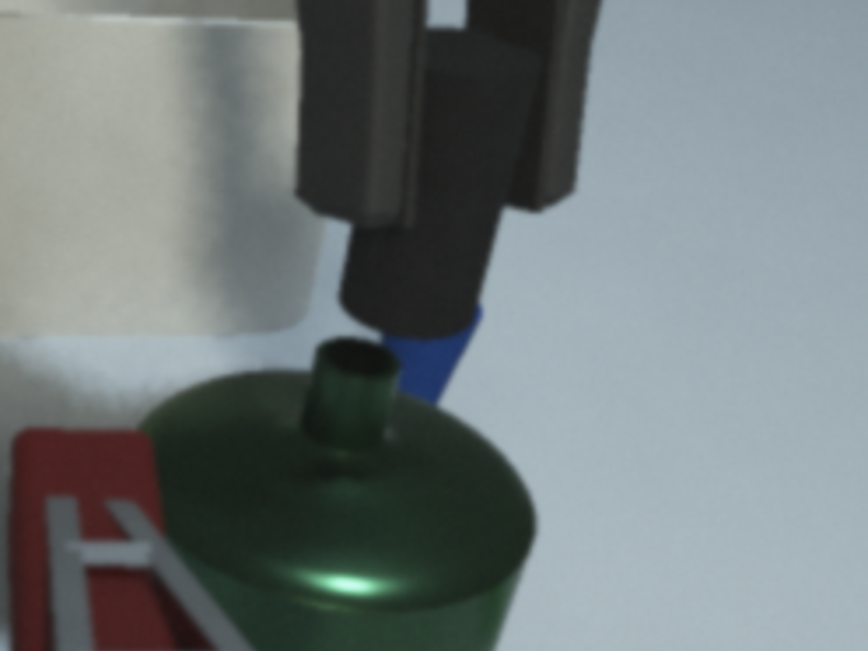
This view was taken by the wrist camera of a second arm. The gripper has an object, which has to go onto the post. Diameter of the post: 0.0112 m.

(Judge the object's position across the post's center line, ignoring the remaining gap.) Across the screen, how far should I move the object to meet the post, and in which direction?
4.2 mm to the left

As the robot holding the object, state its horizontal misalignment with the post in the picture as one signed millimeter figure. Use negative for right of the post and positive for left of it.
-4.2 mm

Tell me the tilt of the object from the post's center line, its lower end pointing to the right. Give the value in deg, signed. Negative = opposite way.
+1

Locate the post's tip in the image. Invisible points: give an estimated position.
(358, 357)

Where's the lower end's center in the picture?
(405, 307)

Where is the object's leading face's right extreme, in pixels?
(474, 320)

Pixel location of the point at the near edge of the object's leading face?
(398, 339)

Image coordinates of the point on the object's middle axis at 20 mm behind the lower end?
(439, 153)

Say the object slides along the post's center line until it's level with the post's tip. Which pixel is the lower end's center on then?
(391, 363)

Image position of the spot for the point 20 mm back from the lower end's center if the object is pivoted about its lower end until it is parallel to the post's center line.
(444, 154)

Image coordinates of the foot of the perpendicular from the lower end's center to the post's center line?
(371, 300)
